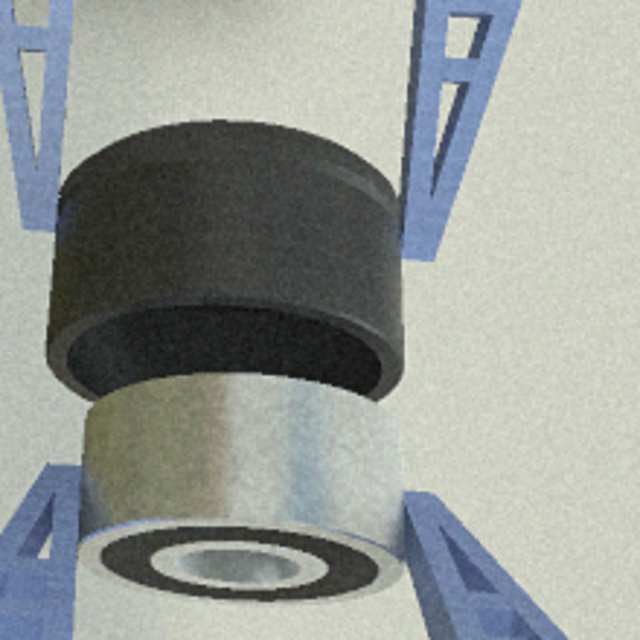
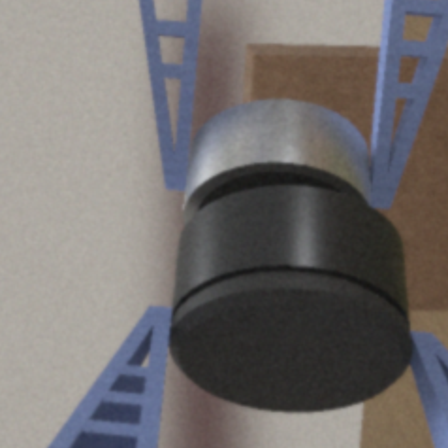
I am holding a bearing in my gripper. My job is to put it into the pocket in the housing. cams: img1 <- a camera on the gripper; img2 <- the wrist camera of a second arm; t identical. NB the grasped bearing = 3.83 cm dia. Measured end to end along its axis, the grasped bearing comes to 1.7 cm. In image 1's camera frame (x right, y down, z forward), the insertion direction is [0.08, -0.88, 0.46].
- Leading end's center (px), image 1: (240, 432)
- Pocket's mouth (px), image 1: (222, 370)
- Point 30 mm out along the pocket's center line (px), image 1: (214, 612)
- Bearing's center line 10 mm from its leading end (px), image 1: (239, 512)
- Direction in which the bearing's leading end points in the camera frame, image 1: [0.08, -0.88, 0.46]
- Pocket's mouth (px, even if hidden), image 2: (289, 254)
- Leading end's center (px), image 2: (276, 222)
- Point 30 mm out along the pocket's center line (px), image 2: (290, 139)
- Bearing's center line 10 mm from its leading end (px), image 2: (277, 183)
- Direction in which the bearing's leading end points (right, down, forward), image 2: [-0.09, 0.76, -0.64]
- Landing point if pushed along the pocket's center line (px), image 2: (276, 254)
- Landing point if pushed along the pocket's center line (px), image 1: (242, 373)

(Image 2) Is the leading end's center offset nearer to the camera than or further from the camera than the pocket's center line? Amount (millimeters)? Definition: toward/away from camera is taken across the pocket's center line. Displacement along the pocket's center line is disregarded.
0.1 mm further

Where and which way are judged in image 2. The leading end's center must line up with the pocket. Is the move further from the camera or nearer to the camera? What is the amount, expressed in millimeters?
0.1 mm nearer
